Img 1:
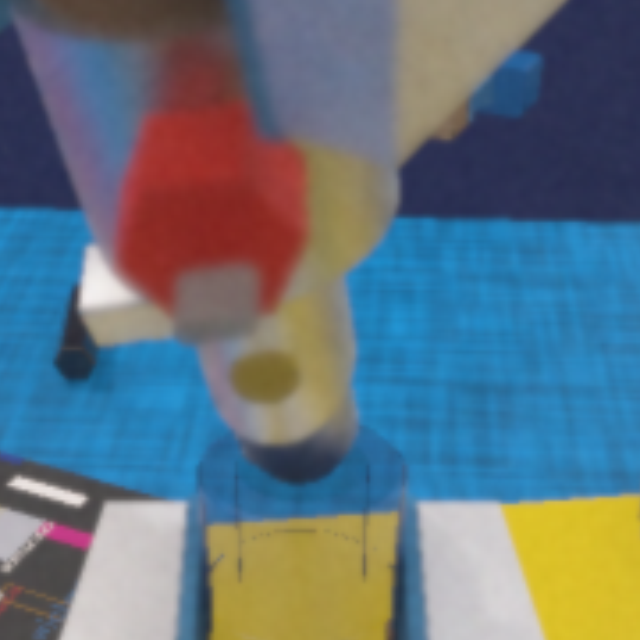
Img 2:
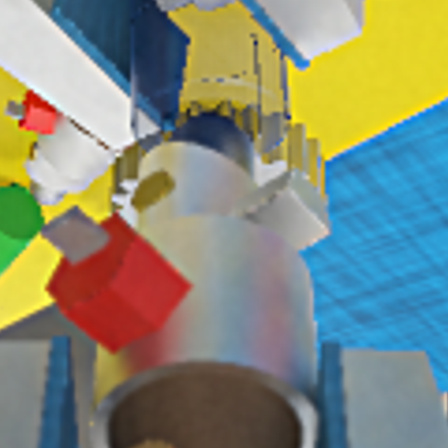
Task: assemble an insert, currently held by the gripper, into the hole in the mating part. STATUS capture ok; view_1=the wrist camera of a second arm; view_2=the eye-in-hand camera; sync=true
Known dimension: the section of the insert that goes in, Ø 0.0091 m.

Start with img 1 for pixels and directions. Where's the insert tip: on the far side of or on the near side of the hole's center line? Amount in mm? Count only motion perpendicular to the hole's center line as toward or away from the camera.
0 mm

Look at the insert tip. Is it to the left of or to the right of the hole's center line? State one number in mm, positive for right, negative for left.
0

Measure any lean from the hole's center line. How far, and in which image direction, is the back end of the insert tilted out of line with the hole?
9.2° to the left

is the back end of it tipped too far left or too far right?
left

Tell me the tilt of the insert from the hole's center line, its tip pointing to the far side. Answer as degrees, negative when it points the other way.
16.7

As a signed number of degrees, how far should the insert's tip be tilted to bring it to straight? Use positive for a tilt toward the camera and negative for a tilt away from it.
+16.7°
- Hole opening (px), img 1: (302, 464)
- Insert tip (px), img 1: (303, 451)
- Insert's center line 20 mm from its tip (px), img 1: (253, 241)
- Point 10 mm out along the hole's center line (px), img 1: (302, 346)
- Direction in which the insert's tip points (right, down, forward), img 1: [0.16, 0.59, 0.79]
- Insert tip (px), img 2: (210, 138)
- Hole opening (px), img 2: (210, 128)
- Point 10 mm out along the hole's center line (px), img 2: (214, 213)
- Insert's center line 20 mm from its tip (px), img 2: (207, 274)
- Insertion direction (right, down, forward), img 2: [-0.03, -0.93, 0.37]
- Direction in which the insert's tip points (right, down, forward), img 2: [0.02, -0.76, 0.65]
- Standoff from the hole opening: 1 mm
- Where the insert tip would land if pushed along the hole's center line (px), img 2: (209, 128)
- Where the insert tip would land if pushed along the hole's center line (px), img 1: (303, 465)
